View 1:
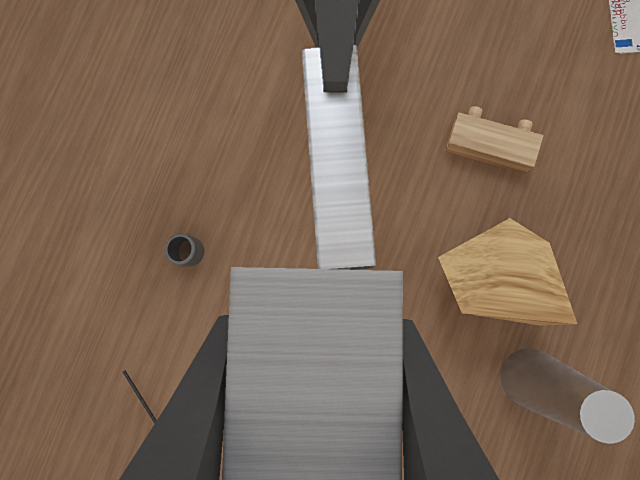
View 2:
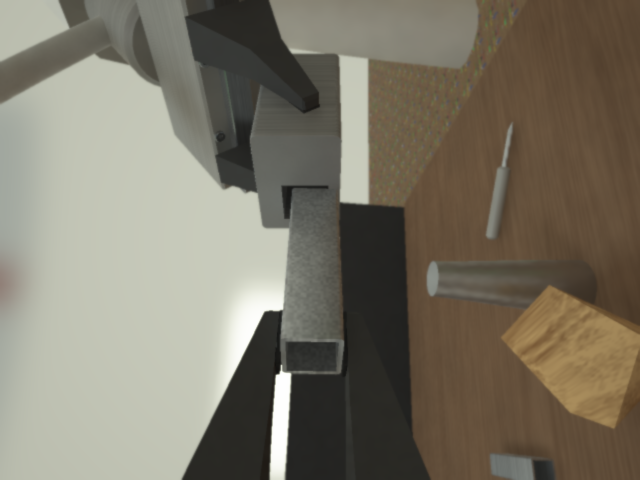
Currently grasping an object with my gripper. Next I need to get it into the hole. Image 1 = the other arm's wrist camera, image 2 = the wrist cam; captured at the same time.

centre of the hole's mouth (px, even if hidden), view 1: (344, 272)
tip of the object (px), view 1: (346, 269)
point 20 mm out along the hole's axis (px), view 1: (345, 196)
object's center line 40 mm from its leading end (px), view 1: (334, 126)
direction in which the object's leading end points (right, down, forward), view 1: [0.07, 0.99, -0.12]
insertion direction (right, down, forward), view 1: [-0.02, 0.99, -0.10]
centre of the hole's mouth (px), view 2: (305, 202)
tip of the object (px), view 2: (314, 206)
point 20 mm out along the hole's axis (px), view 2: (303, 247)
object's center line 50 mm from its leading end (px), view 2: (312, 326)
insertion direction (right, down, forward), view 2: [0.02, -0.74, 0.67]
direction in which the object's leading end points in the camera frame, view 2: [0.00, -0.67, 0.74]
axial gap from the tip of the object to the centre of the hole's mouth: 1 mm
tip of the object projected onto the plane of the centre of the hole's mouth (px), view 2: (314, 204)
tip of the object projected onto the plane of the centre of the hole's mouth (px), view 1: (346, 272)

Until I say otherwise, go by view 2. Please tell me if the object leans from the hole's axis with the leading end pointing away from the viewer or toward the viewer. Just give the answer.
away

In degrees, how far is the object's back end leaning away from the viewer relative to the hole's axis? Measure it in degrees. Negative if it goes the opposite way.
-6
